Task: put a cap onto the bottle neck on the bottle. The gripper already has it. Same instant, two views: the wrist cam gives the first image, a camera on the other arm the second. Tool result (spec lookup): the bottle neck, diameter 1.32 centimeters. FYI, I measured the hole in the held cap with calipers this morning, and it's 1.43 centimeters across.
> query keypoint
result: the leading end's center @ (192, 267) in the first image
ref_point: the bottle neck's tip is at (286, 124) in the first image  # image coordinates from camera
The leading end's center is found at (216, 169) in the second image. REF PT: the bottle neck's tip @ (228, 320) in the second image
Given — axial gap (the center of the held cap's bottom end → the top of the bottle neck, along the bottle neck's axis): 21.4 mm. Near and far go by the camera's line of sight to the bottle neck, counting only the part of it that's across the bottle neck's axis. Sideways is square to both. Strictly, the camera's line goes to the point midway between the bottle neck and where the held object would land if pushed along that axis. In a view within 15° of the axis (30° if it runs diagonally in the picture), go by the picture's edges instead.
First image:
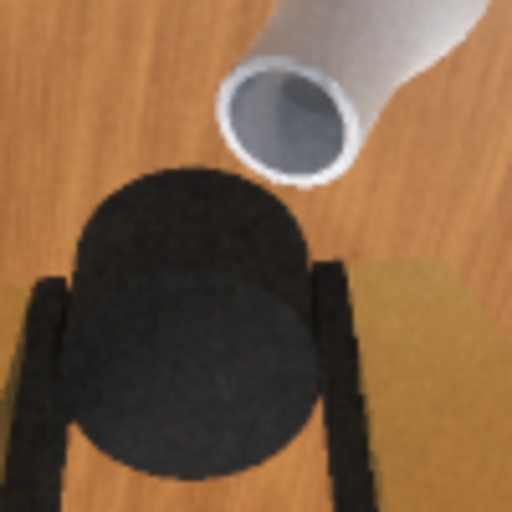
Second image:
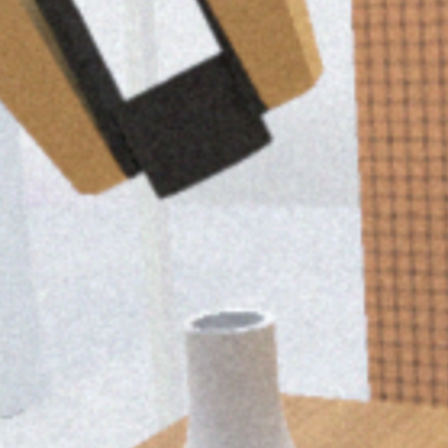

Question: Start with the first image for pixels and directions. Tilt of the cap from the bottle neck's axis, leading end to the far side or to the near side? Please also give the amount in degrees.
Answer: 16 degrees to the far side

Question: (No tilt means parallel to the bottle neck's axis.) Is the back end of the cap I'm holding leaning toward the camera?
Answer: Yes.

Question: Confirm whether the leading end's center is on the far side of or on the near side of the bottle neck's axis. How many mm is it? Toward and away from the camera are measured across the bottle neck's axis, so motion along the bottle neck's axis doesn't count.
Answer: 0.4 mm to the near side

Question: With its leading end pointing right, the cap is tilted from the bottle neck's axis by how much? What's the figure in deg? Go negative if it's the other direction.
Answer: -17

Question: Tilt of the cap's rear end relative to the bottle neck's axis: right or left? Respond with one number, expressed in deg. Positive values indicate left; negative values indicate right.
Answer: -17

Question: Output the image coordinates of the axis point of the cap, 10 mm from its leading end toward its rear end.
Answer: (191, 344)

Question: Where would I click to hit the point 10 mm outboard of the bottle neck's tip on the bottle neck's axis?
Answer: (245, 188)

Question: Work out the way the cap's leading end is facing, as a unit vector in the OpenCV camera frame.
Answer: [-0.03, -0.52, 0.85]

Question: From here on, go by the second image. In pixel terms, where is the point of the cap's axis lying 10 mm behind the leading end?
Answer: (183, 104)

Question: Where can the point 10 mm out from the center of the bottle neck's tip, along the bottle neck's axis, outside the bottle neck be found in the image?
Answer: (223, 250)

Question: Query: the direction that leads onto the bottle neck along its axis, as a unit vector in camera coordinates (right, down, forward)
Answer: [0.04, 0.93, 0.35]

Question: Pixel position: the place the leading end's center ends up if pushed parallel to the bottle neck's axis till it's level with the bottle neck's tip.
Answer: (226, 321)

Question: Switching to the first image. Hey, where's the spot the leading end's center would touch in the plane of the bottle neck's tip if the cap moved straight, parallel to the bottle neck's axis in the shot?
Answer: (287, 120)

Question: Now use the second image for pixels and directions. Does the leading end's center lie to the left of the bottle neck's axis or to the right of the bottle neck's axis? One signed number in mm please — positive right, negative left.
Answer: -0.2

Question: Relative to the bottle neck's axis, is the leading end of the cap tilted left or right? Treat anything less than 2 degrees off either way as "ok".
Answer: Right

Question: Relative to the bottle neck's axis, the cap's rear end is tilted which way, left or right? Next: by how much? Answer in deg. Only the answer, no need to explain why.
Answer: 23 degrees left
